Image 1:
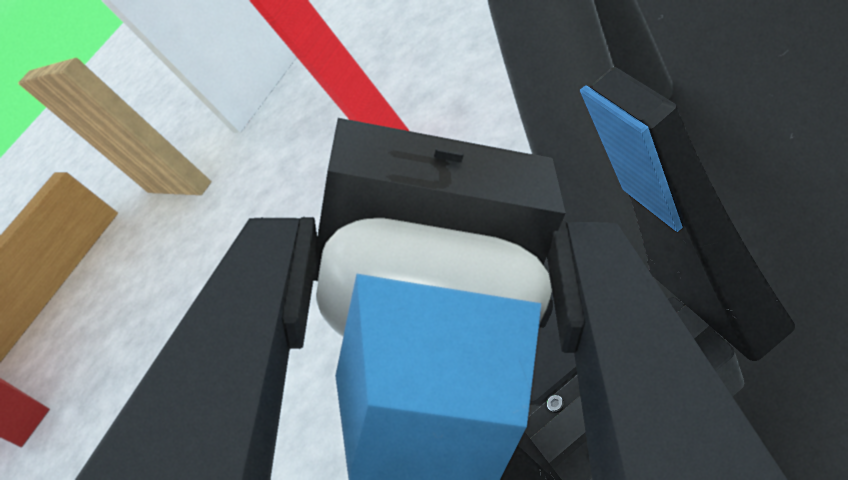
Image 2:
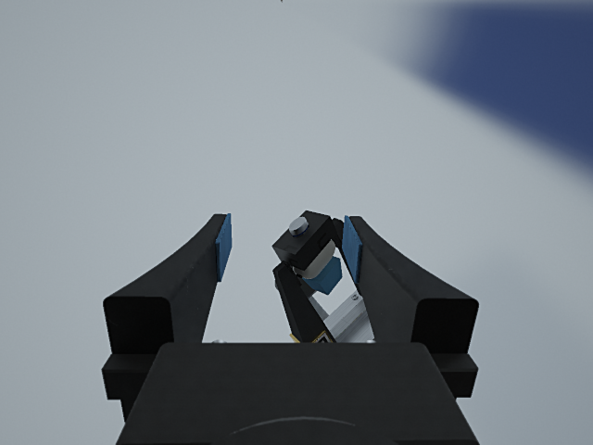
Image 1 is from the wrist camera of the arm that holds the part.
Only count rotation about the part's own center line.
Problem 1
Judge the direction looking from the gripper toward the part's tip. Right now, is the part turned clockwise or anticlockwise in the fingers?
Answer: clockwise
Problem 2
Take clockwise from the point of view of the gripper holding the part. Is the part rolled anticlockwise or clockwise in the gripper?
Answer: clockwise
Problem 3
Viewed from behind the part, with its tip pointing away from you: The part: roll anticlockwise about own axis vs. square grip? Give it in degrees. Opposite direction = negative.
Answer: -11
